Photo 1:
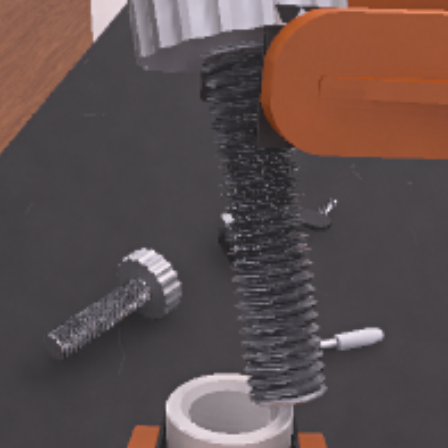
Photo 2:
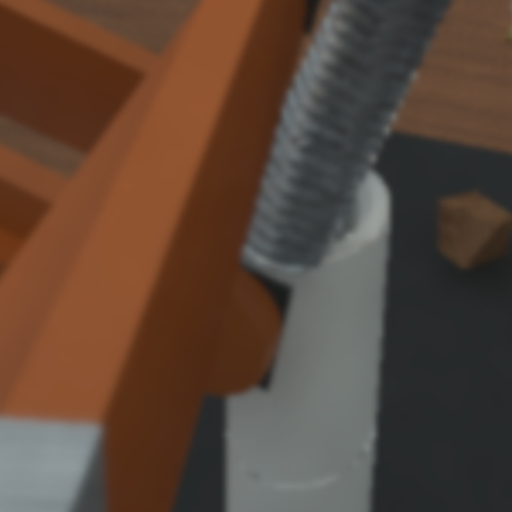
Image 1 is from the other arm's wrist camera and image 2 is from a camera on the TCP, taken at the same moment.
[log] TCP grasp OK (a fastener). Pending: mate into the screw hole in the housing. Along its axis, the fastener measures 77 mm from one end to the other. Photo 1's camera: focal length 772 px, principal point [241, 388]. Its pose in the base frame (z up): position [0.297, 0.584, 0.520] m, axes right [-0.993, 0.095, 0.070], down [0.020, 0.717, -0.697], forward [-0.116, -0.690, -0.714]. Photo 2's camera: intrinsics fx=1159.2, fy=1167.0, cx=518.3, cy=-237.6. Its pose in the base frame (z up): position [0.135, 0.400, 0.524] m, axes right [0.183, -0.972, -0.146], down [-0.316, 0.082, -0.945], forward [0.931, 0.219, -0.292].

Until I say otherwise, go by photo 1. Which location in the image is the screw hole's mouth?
[230, 405]

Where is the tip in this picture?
[287, 395]

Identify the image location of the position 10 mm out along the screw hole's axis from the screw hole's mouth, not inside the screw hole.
[232, 362]

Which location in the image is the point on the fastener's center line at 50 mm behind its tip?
[254, 134]

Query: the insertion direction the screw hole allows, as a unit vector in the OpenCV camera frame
[-0.04, 0.85, 0.53]

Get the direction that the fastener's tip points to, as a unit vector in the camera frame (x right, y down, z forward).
[0.14, 0.96, 0.24]

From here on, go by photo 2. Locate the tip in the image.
[278, 237]

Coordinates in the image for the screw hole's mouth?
[310, 202]

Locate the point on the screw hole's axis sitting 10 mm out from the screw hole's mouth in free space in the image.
[312, 151]

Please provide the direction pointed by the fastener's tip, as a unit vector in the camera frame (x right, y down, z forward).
[-0.43, 0.88, 0.23]

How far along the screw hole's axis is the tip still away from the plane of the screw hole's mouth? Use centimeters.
0.3 cm

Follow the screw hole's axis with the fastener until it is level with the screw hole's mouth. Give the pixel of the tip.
[278, 251]

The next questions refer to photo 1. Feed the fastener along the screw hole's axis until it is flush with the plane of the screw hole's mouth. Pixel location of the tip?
[286, 407]

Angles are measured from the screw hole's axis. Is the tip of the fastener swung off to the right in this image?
Yes.

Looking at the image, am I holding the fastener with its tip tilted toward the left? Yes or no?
No

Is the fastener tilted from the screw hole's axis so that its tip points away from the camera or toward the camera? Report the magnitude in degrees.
toward, 17 degrees

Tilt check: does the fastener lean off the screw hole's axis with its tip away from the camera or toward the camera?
toward

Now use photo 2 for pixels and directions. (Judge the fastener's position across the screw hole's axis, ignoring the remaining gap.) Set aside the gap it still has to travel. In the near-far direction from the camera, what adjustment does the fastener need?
Move it farther from the camera.
